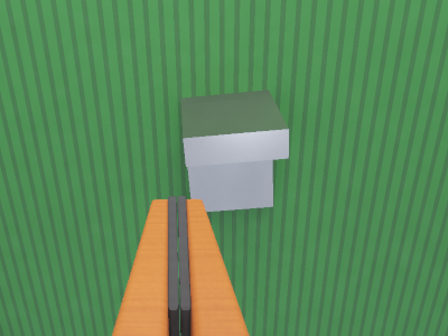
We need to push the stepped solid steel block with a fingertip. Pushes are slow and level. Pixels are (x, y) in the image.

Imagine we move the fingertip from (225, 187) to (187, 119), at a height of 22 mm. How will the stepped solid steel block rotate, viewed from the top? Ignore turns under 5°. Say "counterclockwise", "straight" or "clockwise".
clockwise
